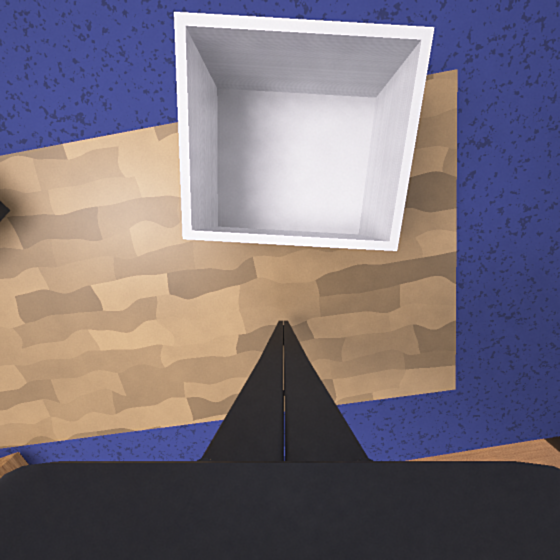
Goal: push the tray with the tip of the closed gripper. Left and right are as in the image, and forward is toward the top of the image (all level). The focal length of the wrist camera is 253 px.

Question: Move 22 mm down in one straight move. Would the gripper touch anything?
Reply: Yes

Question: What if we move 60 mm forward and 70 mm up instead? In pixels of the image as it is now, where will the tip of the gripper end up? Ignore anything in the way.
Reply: (284, 242)
